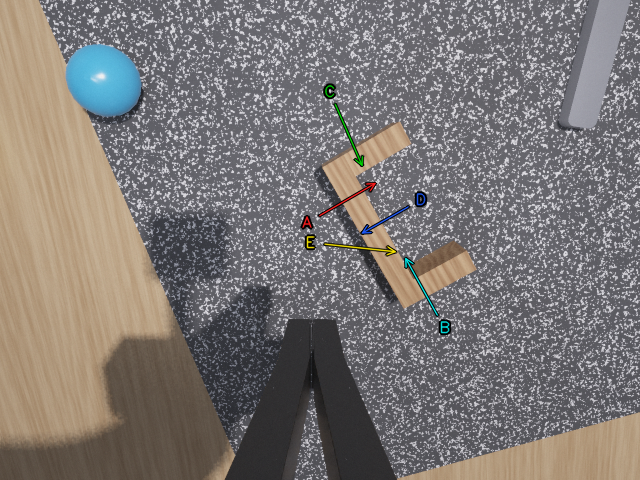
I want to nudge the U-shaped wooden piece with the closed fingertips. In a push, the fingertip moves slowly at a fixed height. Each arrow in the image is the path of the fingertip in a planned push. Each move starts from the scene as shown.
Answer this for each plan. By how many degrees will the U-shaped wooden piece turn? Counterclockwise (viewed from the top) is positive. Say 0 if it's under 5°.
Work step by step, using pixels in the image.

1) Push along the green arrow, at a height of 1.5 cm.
Center of mass: (387, 222)
Path: (335, 104) to (361, 165)
The line of the push goes through the center of mass.
That leaves almost no lever to turn it.
Answer: 0

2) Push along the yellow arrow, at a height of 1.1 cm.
Center of mass: (387, 222)
Path: (324, 244) to (395, 251)
Looking along the push, its line passes 2.4 cm right of the center of mass.
Pushing on the right turns it counterclockwise.
Answer: 20
